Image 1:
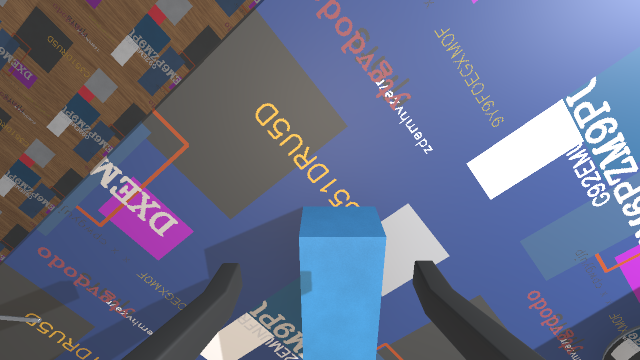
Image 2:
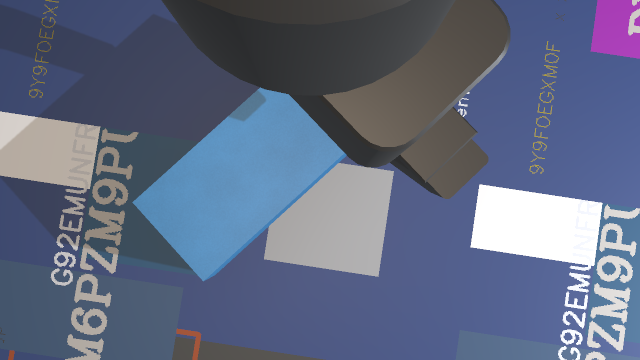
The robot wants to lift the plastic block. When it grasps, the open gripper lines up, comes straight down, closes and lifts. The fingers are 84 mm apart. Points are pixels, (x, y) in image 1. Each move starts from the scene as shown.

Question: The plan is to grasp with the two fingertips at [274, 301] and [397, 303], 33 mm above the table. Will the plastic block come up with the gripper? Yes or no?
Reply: Yes

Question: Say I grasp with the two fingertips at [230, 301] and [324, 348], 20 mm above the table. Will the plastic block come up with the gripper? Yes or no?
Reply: No

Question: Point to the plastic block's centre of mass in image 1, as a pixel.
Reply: [339, 285]

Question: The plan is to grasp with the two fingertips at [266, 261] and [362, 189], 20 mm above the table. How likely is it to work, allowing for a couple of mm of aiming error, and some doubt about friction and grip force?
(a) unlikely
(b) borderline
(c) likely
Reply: a

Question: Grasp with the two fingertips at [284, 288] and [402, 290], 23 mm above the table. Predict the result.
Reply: It's held firmly, and lifts cleanly.

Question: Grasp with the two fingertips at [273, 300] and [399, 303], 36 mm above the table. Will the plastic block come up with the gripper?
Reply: Yes

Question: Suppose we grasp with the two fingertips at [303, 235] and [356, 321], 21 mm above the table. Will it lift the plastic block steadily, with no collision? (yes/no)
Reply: no

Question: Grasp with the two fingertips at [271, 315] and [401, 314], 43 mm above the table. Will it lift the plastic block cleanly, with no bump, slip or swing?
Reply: No.

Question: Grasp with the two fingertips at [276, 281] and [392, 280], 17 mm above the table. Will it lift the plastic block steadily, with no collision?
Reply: Yes.
